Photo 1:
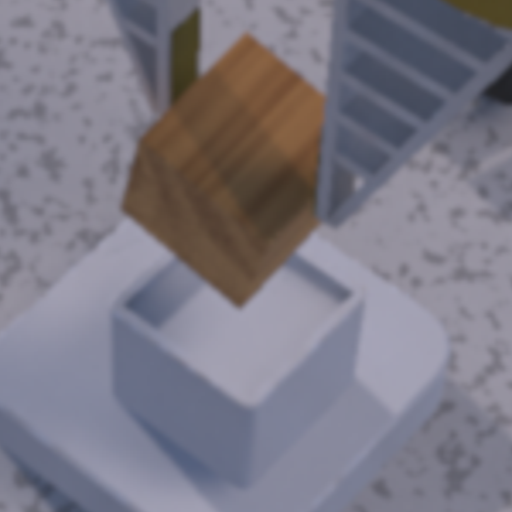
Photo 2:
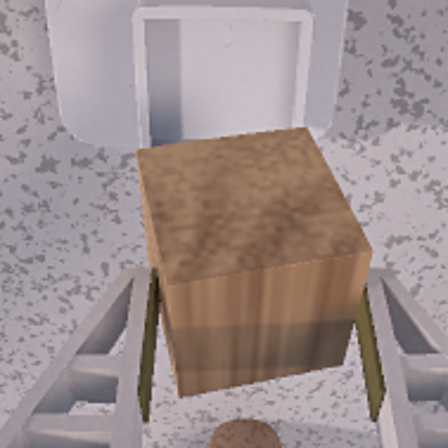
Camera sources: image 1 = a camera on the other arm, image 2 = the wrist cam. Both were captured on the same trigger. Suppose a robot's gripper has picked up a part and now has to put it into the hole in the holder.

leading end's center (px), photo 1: [229, 207]
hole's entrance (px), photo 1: [238, 298]
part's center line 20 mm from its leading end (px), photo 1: [253, 146]
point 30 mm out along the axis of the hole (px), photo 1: [246, 176]
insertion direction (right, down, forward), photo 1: [-0.04, 0.56, 0.83]
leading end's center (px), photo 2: [222, 200]
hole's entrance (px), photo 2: [222, 87]
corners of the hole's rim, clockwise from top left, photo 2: [143, 18], [303, 21], [291, 151], [150, 149]
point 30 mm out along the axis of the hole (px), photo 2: [220, 190]
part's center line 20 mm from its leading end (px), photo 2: [261, 311]
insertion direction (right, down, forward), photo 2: [0.00, -0.73, 0.68]
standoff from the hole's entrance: 26.9 mm
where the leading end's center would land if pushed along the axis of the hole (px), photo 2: [224, 107]
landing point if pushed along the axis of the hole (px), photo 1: [224, 316]

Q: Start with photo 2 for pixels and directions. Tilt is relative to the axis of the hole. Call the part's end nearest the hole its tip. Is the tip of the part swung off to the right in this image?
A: No.

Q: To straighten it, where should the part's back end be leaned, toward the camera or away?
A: It should be leaned toward the camera.

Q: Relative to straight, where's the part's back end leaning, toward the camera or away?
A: It's leaning away from the camera.

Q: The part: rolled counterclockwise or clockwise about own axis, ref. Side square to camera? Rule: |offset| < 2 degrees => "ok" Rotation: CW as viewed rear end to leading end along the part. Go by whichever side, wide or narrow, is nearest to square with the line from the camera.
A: clockwise

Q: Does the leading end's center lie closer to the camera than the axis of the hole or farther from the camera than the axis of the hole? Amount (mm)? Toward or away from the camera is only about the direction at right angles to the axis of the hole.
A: farther, 3.9 mm

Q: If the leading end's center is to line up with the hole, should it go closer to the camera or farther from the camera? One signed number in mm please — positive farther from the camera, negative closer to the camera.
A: -3.9

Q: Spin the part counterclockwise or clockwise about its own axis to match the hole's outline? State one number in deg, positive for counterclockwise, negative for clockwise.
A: -1

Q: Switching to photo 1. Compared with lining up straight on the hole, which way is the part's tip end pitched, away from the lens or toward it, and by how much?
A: Away from the lens, 13°

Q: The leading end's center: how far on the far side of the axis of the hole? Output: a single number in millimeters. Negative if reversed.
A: -3.4
